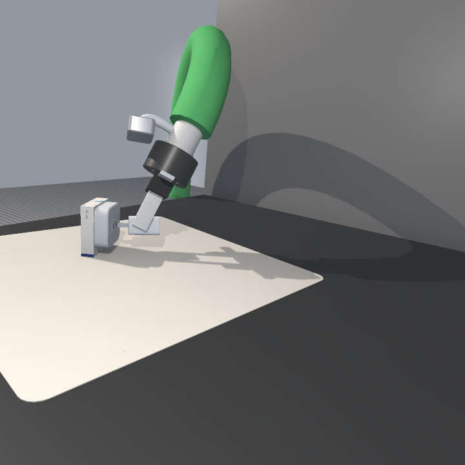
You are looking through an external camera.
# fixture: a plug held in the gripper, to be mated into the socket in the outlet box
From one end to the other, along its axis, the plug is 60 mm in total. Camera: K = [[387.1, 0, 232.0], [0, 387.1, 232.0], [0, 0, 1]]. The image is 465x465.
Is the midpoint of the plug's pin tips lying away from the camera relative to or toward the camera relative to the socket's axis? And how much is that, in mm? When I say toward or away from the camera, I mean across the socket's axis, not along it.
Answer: Unclear from this view: somewhere between 9.0 mm toward and 12.0 mm away. A closer look or another angle would help.
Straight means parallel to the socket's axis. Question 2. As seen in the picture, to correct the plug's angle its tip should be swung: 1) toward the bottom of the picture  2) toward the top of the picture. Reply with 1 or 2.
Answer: 2
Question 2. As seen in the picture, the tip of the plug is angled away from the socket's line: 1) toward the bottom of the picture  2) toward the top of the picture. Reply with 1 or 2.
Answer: 1
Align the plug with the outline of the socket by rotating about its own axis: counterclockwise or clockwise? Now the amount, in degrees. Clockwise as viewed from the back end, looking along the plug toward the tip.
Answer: Hard to tell from this view: somewhere between 9 deg clockwise and 39 deg counterclockwise. I'd look again from closer, or from another side.
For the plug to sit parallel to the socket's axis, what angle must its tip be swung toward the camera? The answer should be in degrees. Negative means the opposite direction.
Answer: -15
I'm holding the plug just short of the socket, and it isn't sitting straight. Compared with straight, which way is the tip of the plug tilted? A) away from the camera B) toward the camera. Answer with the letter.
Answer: B
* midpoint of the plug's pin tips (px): x=117, y=225
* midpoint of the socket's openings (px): x=114, y=224
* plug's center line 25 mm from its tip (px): x=135, y=225
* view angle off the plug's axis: 89 deg
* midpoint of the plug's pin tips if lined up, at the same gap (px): x=117, y=225
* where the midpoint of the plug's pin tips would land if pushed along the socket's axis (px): x=114, y=224
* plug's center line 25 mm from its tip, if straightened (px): x=134, y=226
